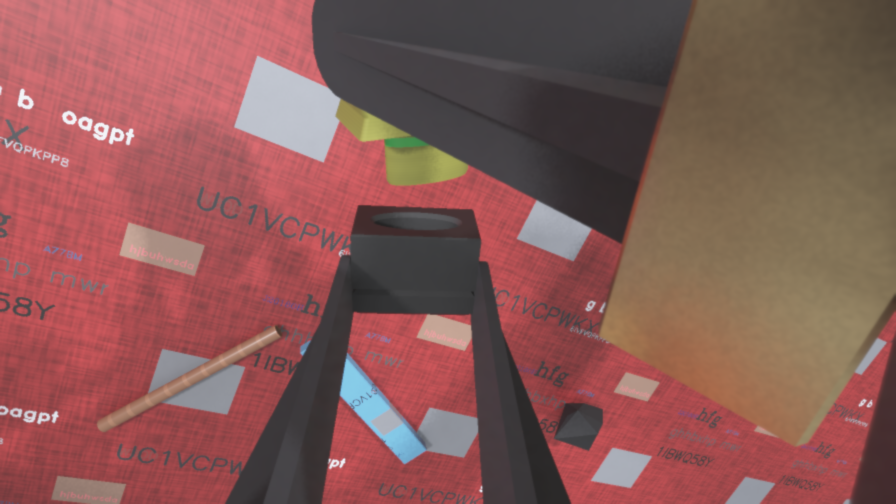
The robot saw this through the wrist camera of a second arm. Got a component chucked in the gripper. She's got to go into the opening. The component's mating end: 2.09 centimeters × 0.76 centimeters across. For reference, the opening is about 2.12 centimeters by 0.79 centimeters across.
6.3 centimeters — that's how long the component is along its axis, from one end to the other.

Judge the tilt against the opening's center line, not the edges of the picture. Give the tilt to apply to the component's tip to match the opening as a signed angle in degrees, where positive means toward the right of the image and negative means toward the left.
-4°

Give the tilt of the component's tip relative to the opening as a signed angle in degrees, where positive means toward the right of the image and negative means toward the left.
+4°

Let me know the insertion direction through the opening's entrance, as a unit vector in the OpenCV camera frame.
[-0.07, 0.87, 0.49]

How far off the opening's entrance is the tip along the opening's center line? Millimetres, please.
11.6 mm

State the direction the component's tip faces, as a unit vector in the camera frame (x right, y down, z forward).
[-0.01, 0.86, 0.50]

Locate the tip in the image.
(428, 177)

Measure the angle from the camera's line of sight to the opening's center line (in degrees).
64

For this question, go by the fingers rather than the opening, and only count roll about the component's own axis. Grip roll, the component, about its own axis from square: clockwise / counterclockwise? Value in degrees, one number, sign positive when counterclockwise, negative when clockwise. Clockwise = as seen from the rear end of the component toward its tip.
-20

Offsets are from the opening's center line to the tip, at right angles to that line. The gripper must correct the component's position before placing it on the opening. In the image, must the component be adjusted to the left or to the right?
To the left

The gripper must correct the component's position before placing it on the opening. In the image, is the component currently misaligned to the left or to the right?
To the right

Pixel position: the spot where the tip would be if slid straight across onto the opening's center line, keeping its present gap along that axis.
(418, 177)

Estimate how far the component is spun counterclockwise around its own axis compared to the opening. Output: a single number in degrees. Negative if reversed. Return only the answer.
21

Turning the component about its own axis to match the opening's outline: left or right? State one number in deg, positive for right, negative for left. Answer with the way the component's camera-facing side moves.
-21

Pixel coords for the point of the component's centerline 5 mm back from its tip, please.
(428, 157)

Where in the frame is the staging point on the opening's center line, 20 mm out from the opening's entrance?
(419, 142)

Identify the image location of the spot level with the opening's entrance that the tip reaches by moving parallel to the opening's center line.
(426, 220)

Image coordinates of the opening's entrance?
(416, 220)

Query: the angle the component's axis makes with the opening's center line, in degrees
4
